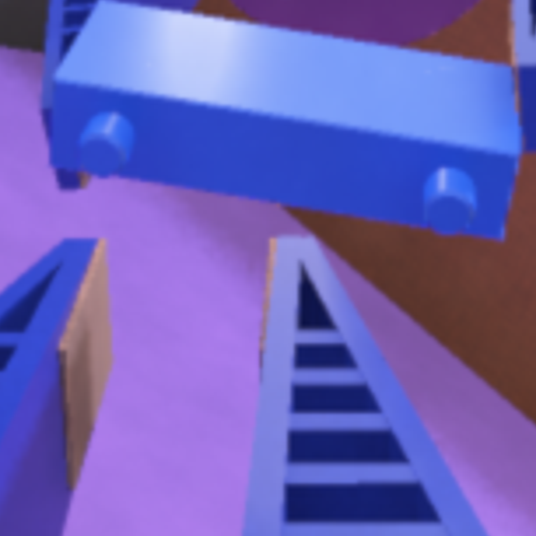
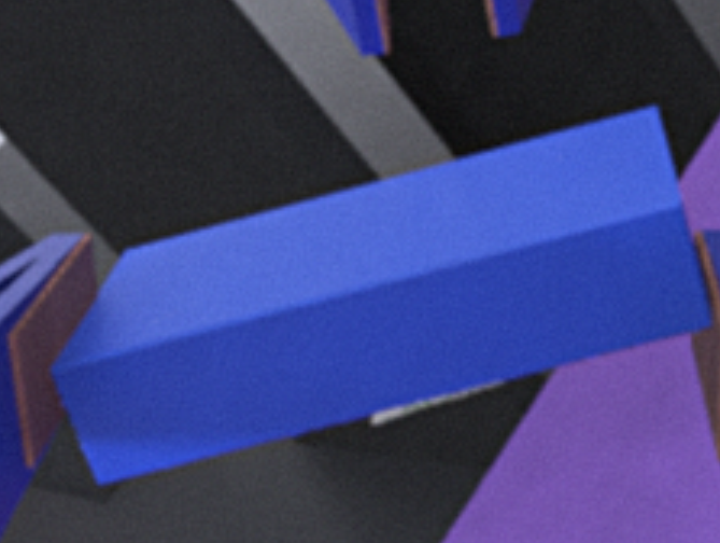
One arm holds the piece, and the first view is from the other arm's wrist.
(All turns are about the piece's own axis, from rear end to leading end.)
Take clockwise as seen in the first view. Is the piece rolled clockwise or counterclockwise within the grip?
Clockwise
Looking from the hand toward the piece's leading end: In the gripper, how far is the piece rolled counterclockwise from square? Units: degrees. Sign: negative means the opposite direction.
15.7
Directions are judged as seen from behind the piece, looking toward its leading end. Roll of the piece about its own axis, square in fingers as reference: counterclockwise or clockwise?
Counterclockwise
